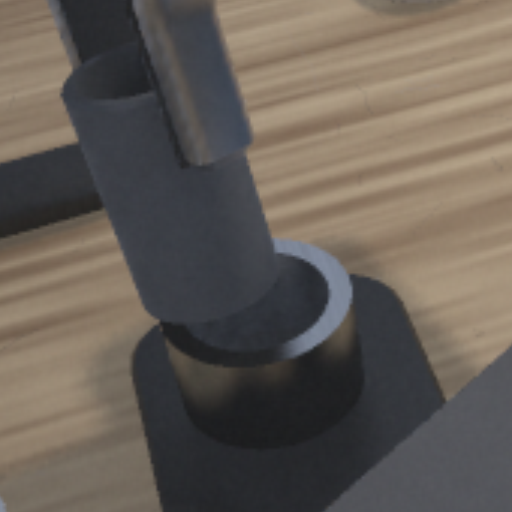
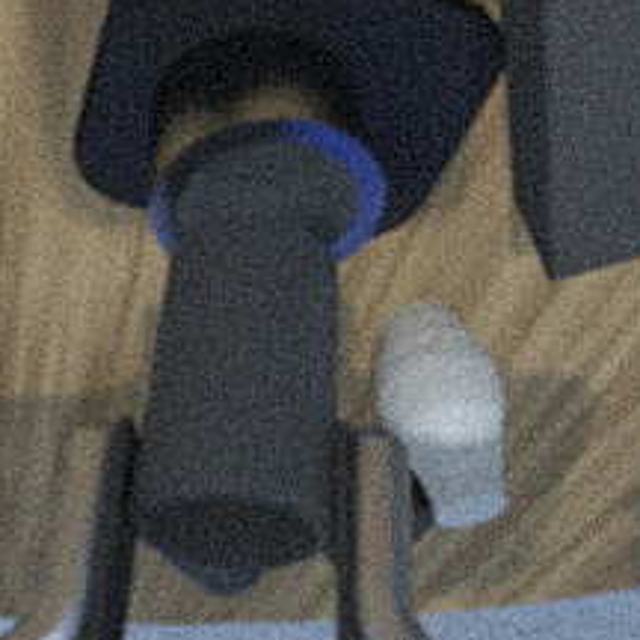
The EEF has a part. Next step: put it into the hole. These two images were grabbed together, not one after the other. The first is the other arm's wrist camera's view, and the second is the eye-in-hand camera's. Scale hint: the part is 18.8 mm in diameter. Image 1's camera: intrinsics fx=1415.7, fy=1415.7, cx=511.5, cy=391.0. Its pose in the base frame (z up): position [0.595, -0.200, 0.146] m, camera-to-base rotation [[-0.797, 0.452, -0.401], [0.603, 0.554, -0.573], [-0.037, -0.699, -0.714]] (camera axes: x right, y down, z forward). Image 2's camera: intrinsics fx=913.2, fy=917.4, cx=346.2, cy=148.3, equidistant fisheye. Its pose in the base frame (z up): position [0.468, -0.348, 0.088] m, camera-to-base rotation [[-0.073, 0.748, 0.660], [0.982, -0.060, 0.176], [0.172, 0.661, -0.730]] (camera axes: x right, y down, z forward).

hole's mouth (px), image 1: [255, 299]
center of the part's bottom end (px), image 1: [210, 281]
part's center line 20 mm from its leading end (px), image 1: [164, 150]
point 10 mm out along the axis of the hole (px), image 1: [243, 243]
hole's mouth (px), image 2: [268, 210]
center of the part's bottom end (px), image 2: [253, 271]
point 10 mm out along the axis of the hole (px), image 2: [279, 279]
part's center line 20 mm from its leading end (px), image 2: [240, 430]
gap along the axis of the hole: 4.5 mm
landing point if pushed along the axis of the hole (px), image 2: [249, 241]
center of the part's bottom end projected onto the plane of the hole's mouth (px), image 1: [217, 307]
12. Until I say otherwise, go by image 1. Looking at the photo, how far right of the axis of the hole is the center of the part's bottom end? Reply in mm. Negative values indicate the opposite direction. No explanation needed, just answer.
-5.2
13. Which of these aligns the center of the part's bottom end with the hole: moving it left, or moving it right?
right
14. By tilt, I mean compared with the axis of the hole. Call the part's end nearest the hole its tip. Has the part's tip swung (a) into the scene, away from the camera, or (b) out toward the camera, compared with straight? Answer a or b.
b
